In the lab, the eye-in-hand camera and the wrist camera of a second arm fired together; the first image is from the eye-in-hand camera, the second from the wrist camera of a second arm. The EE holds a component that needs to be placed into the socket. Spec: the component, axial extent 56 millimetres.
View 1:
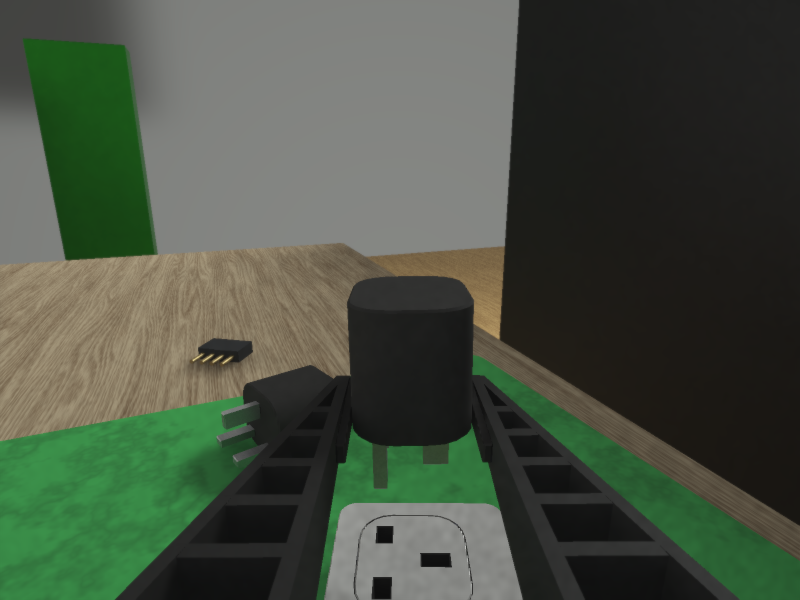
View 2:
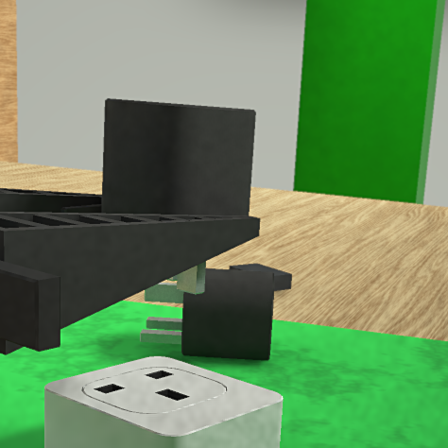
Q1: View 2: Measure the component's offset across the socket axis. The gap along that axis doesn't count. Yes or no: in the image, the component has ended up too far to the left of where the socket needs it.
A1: No
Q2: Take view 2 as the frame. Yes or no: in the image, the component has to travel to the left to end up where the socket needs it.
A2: Yes
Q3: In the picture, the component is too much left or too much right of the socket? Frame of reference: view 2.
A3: Too much right
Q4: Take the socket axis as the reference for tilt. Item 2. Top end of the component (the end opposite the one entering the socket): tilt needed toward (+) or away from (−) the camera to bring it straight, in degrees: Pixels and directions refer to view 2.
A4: 2°
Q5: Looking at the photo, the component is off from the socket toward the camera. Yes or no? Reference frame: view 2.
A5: No
